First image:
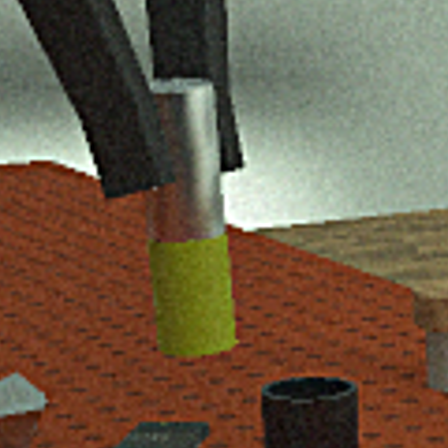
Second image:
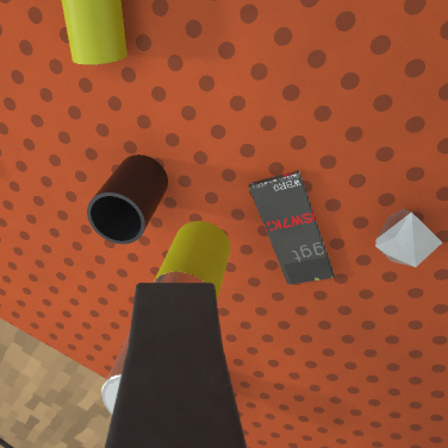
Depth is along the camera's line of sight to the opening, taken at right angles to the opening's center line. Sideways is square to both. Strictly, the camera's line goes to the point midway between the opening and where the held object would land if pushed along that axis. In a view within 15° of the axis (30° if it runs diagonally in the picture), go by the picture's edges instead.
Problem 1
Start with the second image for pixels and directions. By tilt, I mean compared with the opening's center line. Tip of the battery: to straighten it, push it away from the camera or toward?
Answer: Toward

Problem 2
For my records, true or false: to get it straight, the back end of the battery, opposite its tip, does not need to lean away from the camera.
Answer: False

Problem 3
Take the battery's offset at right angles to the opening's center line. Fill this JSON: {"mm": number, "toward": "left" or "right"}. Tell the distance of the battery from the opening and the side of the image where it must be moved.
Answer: {"mm": 34.8, "toward": "left"}

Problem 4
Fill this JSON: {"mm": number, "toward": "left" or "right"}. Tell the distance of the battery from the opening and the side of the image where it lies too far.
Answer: {"mm": 34.8, "toward": "right"}
